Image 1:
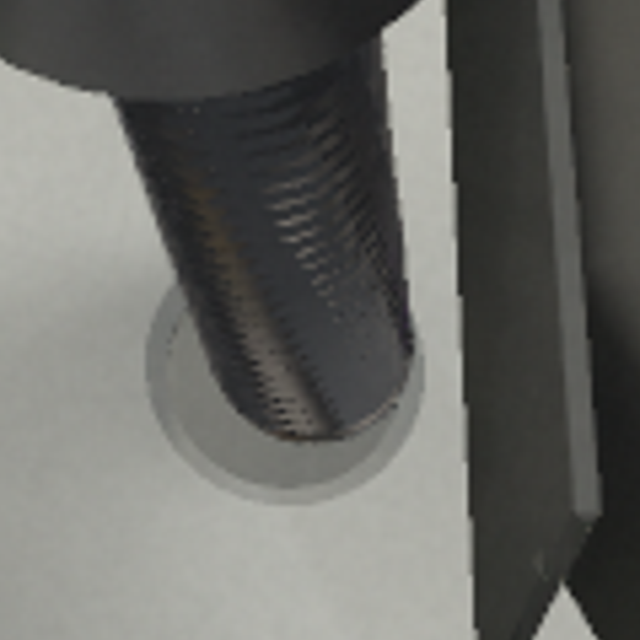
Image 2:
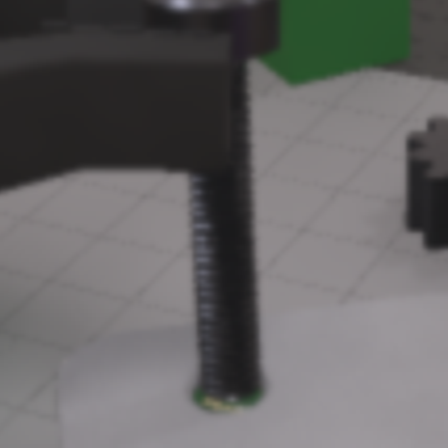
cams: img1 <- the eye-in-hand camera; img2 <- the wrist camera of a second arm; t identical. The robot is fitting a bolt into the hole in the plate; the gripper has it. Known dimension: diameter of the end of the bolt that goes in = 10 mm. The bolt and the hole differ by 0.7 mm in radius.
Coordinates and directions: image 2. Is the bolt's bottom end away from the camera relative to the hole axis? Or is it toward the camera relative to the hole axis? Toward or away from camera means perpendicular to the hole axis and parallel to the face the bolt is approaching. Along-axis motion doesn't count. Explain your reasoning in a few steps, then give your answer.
Image 2: bottom at [231, 387], hole at [227, 387]
Image 1: bottom at [311, 345], hole at [284, 364]
Let g be the gap along the axis, d the offset away from image 2's camera, and s the offset to the right in image 2
s ≈ 0.6 mm
In image 2 it looks -0.2 mm out along the axis: 0.81 g + 0.58 d = -0.2
In image 1 it looks 1.1 mm across the axis (right is positive): -0.95 d - 0.3 s = 1.1
Solving: g = 0.7 mm, d = -1.3 mm
Final answer: Toward
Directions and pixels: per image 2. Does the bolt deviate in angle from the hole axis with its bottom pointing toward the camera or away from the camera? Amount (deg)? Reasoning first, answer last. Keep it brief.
Bottom at [231, 387]
50 mm back along its center line: [215, 73]
If it were straight, that would be at [212, 90]
The difference has a component of 20.1 px away from the camera
At about 2.99 px/mm, that's 20.1 / 2.99 = 6.7 mm
Its upper end leans asin(6.7 / 50) = 8° that way, so its bottom points toward the camera
Final answer: Toward, 8°
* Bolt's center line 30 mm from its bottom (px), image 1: [255, 108]
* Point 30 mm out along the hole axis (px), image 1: [330, 131]
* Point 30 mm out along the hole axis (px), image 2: [216, 218]
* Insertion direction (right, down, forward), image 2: [0.02, 0.84, 0.54]
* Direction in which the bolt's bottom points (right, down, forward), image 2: [0.02, 0.91, 0.42]
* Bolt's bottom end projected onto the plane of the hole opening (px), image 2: [231, 391]
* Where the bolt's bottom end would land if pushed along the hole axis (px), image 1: [310, 350]
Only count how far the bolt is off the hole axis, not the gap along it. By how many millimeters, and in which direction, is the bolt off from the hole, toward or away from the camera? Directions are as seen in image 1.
1.0 mm away from the camera
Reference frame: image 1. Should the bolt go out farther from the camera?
No
